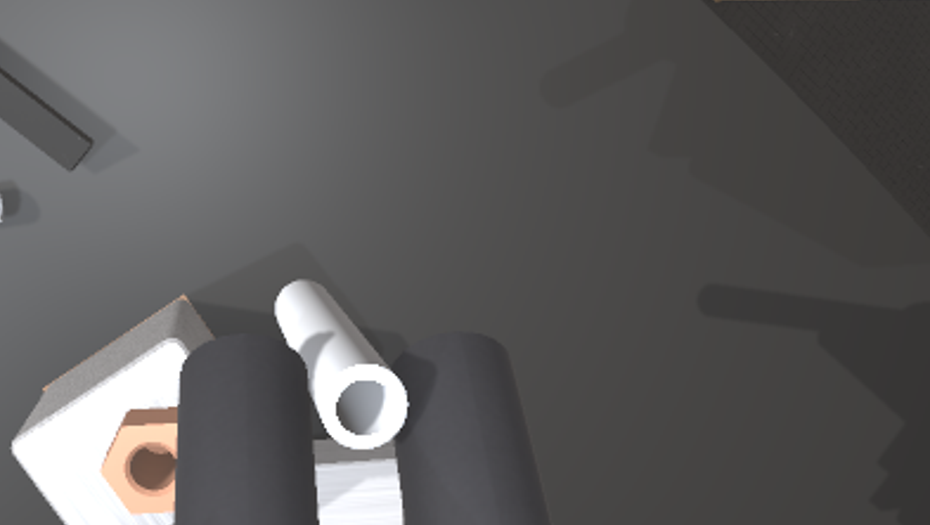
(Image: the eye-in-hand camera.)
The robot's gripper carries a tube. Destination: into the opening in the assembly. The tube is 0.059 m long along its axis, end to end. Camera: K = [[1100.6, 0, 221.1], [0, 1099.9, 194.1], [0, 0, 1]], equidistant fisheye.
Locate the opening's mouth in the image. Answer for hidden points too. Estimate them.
(153, 469)

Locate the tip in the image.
(303, 308)

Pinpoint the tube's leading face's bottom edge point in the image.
(303, 336)

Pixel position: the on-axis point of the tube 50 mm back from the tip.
(352, 387)

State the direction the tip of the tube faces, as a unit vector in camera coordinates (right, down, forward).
[-0.03, -0.06, 1.00]

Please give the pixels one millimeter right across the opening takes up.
5.1

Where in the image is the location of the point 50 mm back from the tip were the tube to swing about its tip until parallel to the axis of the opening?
(339, 387)

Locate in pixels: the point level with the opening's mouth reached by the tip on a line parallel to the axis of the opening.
(286, 269)

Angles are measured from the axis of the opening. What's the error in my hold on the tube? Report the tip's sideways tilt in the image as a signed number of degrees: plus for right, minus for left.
-2°

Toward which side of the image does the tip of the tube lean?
Left

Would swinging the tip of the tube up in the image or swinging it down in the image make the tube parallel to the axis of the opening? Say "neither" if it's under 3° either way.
neither

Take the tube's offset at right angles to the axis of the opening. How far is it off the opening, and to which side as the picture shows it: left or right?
25.5 mm to the right

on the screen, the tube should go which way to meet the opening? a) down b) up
a

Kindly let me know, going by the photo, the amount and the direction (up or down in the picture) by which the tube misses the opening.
Up, 39.4 mm
